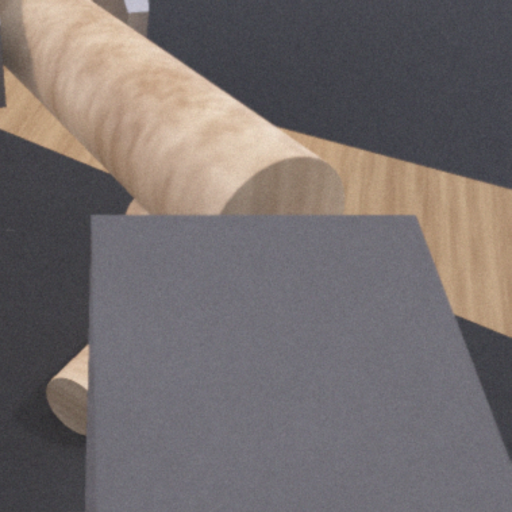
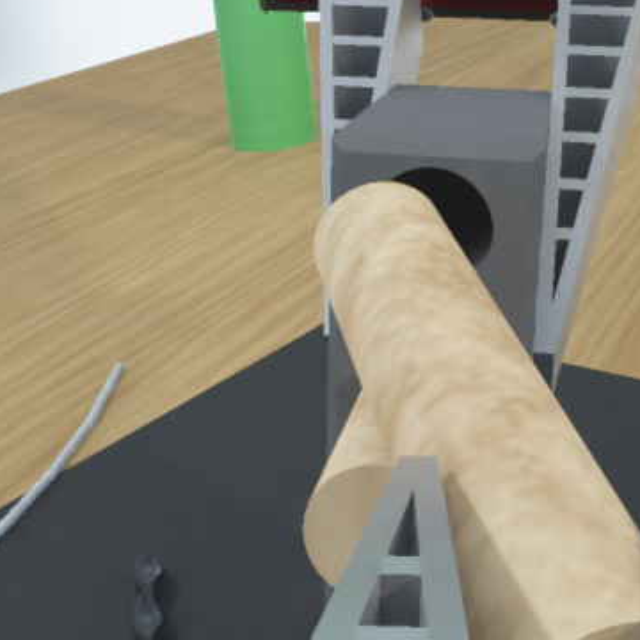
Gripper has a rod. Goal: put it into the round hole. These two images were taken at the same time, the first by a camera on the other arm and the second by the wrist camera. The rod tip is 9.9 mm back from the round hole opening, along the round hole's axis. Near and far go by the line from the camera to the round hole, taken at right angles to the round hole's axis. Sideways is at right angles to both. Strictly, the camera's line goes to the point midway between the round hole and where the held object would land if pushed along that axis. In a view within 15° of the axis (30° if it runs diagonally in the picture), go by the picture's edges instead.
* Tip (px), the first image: [278, 230]
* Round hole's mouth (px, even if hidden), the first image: [235, 289]
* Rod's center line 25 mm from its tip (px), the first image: [180, 148]
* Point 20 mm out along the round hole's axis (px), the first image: [216, 177]
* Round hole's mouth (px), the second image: [429, 229]
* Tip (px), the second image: [378, 242]
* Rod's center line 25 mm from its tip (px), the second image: [422, 330]
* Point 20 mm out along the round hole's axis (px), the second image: [412, 264]
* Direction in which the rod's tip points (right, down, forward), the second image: [-0.23, -0.43, 0.87]
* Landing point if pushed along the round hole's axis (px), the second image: [388, 225]
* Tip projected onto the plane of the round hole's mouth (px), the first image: [291, 289]

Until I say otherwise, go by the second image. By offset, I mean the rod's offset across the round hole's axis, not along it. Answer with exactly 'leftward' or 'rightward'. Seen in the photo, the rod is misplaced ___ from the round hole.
leftward

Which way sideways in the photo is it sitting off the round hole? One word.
left

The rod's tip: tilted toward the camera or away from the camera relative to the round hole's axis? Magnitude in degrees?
Toward, 0.4°

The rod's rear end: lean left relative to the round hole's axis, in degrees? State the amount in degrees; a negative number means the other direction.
-26.0

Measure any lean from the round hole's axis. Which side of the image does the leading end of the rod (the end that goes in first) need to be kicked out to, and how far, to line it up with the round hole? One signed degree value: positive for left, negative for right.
-26.0°
